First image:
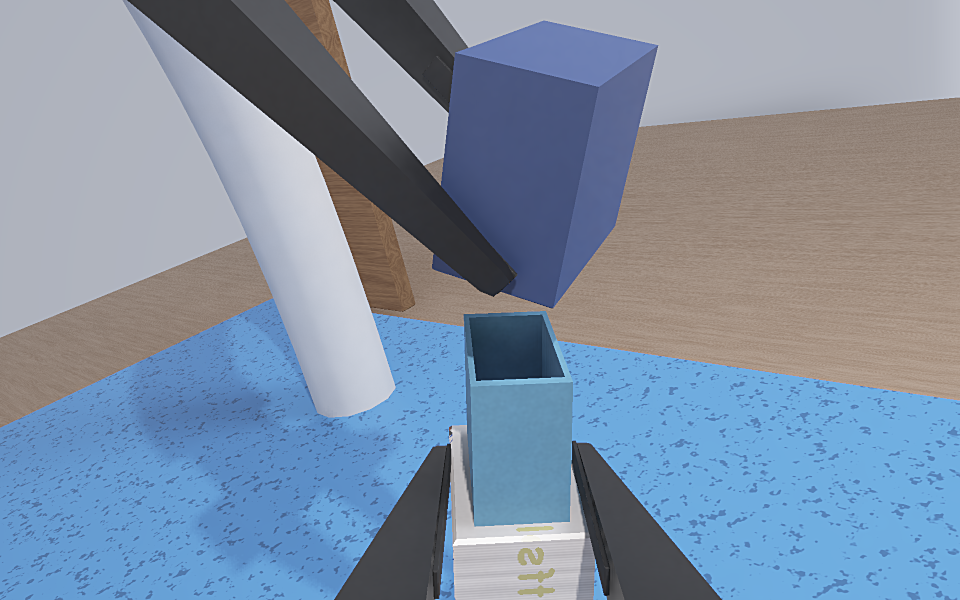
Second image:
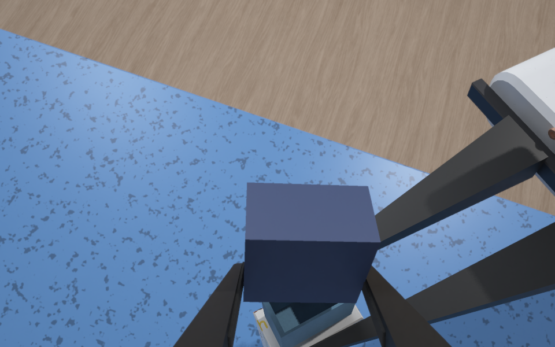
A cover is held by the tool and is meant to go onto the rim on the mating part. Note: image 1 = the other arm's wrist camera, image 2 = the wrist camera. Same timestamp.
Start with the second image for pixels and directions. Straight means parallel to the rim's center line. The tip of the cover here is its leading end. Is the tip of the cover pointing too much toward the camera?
Yes
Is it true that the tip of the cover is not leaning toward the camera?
No
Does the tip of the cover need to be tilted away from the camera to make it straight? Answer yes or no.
yes
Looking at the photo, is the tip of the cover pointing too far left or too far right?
It's pointing too far left.
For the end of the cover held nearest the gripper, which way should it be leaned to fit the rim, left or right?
left
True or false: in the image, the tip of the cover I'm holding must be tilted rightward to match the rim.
True
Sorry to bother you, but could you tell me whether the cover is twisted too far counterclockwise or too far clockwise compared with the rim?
Clockwise
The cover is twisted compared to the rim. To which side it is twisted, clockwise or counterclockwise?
Clockwise
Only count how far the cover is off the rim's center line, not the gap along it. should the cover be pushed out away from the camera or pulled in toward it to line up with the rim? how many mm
pulled in toward the camera, 1 mm
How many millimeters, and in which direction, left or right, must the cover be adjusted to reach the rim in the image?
4 mm, right
